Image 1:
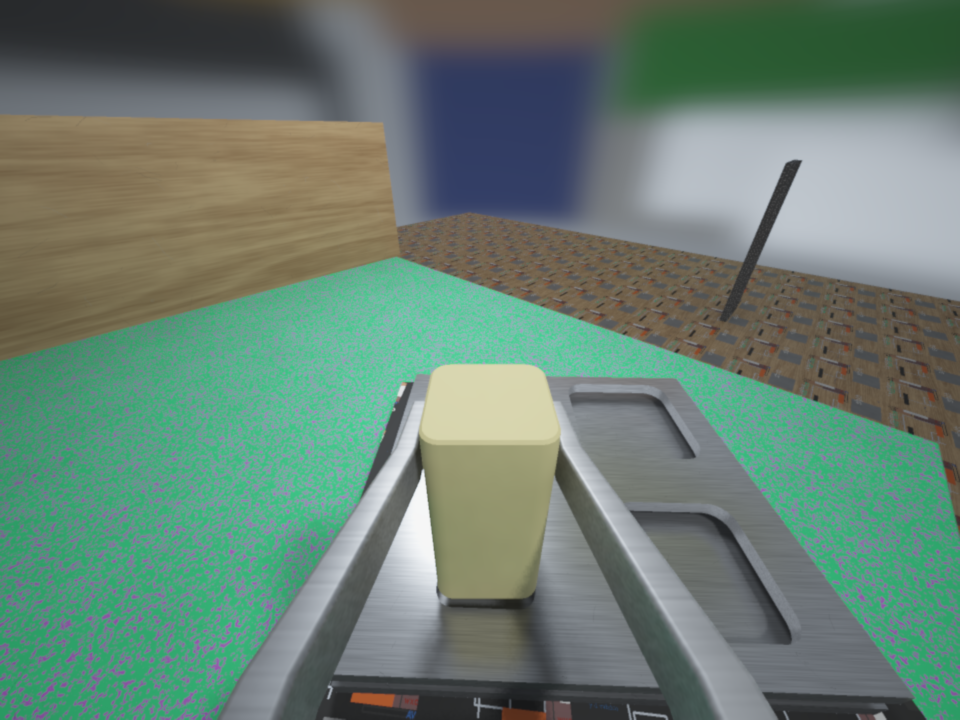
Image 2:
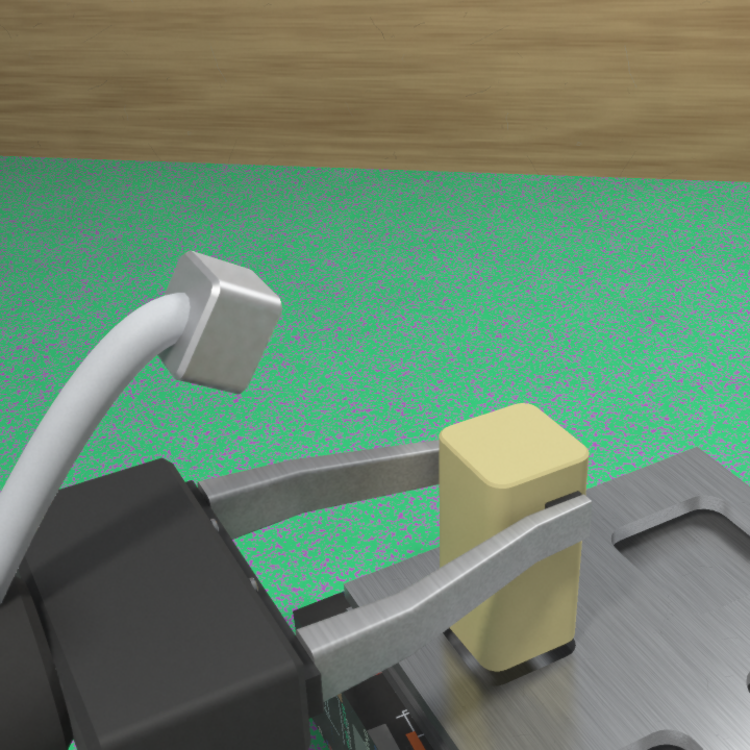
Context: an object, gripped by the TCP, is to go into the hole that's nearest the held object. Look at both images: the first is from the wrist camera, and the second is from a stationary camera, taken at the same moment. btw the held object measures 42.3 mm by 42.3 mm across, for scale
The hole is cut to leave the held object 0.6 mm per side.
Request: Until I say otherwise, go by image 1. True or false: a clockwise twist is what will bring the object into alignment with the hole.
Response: True
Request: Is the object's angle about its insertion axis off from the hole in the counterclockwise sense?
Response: Yes.
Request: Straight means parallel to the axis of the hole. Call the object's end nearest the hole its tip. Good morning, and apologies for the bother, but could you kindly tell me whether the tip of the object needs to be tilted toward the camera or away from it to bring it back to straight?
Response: Away
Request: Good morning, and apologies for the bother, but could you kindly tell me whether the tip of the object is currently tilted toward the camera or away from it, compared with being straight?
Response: Toward
